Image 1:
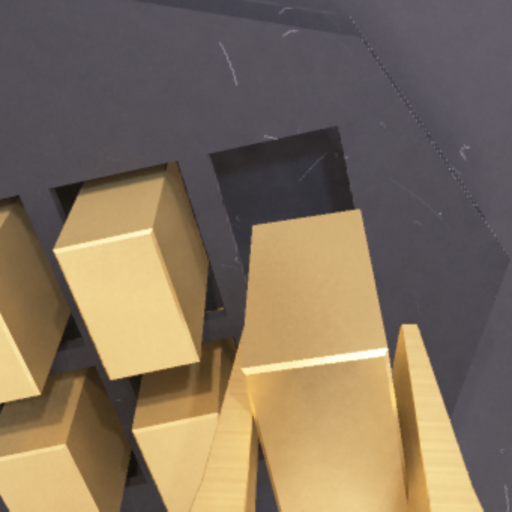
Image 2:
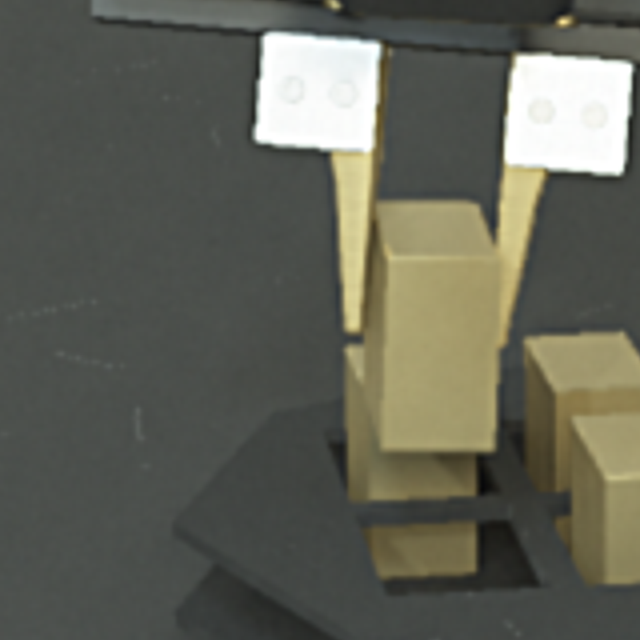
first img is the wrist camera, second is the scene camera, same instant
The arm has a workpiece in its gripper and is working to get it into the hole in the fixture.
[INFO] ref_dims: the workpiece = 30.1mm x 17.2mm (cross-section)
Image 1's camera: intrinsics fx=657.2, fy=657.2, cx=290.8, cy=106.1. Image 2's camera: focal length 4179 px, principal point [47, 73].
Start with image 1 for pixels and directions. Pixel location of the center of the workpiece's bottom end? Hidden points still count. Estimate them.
[320, 291]

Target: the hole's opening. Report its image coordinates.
[293, 223]

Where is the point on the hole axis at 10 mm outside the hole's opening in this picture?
[296, 254]

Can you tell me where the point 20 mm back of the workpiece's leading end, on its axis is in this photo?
[327, 384]

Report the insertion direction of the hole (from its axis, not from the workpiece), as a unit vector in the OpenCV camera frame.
[-0.06, -0.40, 0.92]

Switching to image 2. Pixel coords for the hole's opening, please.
[449, 549]

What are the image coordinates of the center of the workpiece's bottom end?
[426, 420]

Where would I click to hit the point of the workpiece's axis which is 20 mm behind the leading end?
[431, 297]

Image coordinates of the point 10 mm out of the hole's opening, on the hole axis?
[448, 488]

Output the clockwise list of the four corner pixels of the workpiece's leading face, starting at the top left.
[366, 390], [467, 390], [490, 452], [384, 451]

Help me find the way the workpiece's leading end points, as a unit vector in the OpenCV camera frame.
[-0.02, 0.97, 0.25]

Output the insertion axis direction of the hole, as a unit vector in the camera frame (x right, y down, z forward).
[0.03, 0.97, 0.23]

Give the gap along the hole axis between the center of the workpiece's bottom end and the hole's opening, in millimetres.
21.3

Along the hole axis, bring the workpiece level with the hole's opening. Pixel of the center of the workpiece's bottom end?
[428, 550]

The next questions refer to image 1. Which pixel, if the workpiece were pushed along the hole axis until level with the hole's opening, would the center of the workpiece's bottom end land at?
[309, 220]

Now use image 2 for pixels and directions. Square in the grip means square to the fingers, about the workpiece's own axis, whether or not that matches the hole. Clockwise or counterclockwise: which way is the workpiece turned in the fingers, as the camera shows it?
counterclockwise

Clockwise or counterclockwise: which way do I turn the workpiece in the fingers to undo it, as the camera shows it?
clockwise

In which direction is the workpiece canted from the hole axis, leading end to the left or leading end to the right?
Left

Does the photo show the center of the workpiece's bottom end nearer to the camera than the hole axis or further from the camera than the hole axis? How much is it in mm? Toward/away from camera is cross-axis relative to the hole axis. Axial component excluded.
0.3 mm nearer

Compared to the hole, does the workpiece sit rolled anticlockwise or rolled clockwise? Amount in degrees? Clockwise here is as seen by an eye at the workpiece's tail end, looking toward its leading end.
2 degrees clockwise

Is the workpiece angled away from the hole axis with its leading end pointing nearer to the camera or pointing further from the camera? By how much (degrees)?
1 degree further
